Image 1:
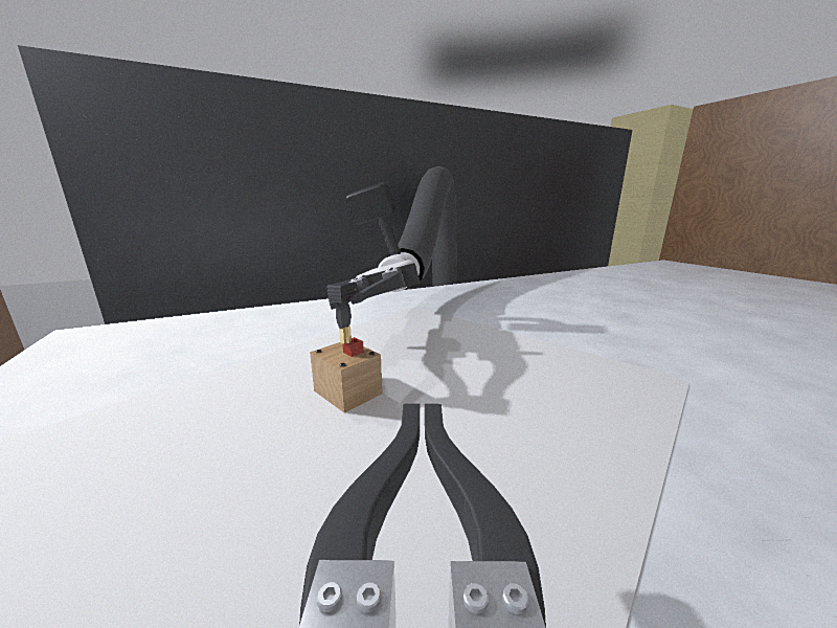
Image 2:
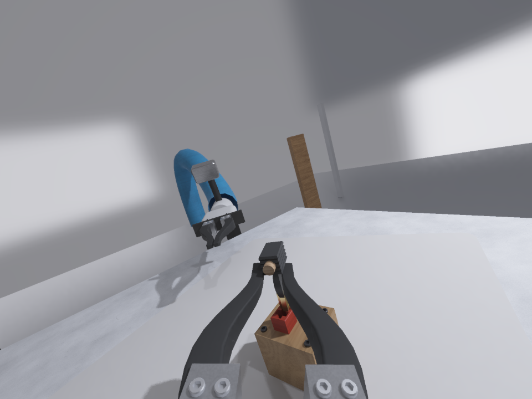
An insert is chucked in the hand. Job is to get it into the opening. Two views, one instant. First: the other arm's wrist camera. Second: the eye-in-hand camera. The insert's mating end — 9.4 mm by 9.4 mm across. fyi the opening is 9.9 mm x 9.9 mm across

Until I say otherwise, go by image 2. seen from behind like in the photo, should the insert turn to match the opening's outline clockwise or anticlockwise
clockwise

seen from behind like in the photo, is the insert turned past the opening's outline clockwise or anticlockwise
anticlockwise
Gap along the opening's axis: 0.5 mm
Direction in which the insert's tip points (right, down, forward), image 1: [0.02, 0.97, 0.24]
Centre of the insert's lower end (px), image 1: [345, 341]

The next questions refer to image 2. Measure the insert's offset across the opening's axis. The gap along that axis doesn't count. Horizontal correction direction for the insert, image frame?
left

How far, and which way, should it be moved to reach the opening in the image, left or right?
5.1 mm left

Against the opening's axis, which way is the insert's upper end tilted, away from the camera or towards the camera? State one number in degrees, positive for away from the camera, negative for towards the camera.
-5

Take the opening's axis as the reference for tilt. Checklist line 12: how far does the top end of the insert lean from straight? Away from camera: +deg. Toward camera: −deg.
-5°
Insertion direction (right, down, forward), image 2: [0.28, 0.94, 0.21]
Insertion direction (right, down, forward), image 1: [0.00, 0.95, 0.32]
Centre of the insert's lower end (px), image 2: [287, 306]

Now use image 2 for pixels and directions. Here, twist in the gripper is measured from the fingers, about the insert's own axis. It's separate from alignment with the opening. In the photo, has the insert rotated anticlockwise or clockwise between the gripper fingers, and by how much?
It has rotated 13° clockwise between the fingers.
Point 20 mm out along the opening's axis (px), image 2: [274, 289]
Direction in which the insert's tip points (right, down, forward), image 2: [0.24, 0.93, 0.28]
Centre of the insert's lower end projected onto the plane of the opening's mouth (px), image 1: [345, 342]
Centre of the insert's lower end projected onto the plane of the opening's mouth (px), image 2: [287, 307]
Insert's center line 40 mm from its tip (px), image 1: [342, 295]
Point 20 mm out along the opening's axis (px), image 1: [351, 318]
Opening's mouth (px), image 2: [281, 313]
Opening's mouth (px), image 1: [352, 340]

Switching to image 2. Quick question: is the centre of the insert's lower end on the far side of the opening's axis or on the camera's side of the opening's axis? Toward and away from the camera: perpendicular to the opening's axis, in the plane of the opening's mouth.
Far side

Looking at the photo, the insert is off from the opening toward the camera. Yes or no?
No

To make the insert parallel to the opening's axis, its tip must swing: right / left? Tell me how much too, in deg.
Right, 1°

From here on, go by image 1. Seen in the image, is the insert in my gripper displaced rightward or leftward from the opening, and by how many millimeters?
Leftward, 5.8 mm

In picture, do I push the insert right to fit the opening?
Yes
